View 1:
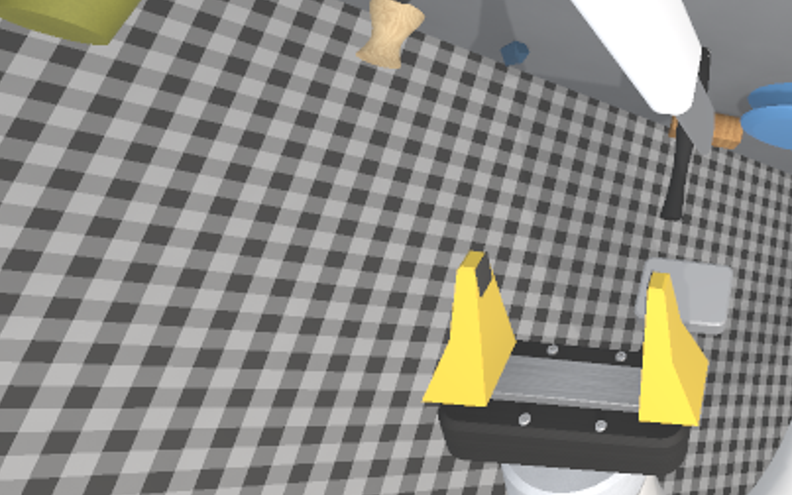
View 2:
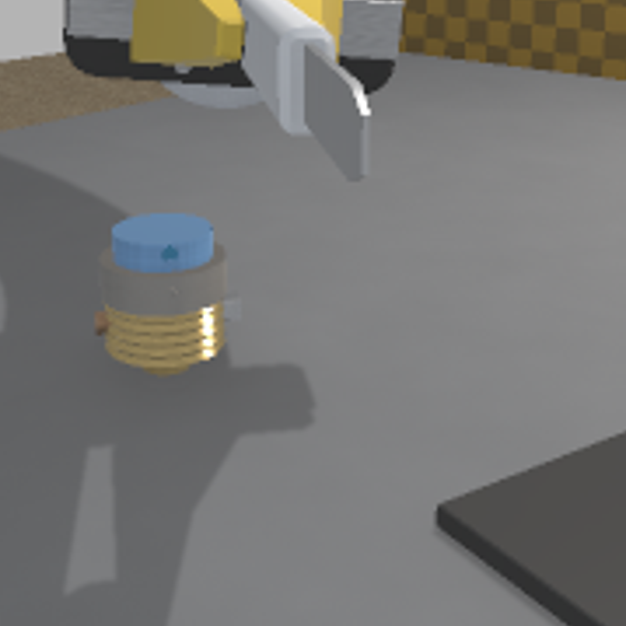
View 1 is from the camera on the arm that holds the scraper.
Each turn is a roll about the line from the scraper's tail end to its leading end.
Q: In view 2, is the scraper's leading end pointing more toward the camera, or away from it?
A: Toward
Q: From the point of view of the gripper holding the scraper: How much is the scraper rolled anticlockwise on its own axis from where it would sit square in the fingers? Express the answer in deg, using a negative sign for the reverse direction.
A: -6
